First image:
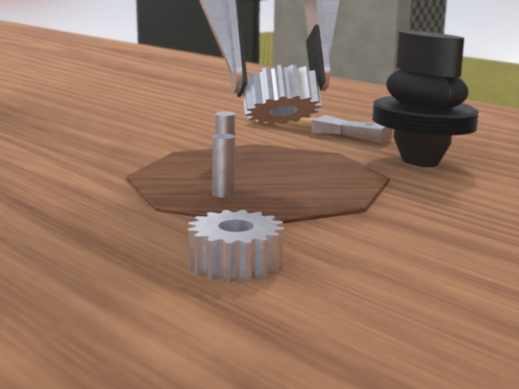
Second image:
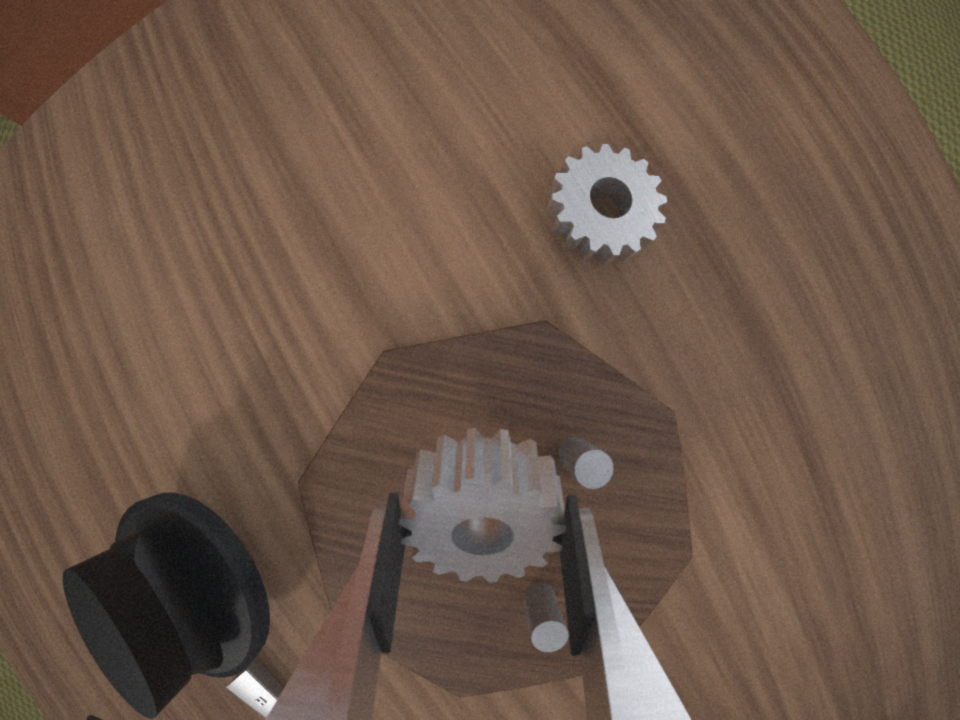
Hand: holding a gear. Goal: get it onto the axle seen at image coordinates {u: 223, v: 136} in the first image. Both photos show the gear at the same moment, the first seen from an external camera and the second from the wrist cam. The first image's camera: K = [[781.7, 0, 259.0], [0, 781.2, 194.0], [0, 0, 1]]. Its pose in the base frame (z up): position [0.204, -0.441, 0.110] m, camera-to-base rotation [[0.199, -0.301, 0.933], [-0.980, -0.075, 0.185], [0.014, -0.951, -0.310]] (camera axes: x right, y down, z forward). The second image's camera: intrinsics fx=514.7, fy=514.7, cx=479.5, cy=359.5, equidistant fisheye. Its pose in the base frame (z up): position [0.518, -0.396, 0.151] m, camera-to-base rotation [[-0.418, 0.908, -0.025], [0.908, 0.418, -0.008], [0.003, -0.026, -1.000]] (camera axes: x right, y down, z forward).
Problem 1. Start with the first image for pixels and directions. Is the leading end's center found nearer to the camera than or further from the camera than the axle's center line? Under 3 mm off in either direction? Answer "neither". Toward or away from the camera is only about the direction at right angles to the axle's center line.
Further
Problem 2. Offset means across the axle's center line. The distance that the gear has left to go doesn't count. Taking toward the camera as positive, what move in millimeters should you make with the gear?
8 mm
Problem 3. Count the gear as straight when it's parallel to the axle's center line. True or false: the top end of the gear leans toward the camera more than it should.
False
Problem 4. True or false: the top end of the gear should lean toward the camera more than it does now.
True
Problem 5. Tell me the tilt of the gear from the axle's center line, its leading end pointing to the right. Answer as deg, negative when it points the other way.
6.2
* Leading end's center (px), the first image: [283, 110]
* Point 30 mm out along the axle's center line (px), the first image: [223, 67]
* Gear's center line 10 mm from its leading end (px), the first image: [281, 89]
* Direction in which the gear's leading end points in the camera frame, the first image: [0.10, 0.96, -0.25]
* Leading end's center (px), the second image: [483, 486]
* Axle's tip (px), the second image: [594, 469]
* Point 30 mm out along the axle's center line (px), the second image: [628, 497]
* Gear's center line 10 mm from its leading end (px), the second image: [482, 520]
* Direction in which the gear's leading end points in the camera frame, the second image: [0.01, -0.53, 0.85]
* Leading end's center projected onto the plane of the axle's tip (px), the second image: [482, 477]
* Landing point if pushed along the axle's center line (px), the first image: [282, 132]
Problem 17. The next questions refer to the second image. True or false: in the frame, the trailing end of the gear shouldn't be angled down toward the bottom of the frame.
True
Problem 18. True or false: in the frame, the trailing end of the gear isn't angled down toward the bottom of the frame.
False
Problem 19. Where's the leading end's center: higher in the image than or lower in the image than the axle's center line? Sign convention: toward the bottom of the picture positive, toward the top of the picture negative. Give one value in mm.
2
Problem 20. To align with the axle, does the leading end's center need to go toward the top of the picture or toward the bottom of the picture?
Up
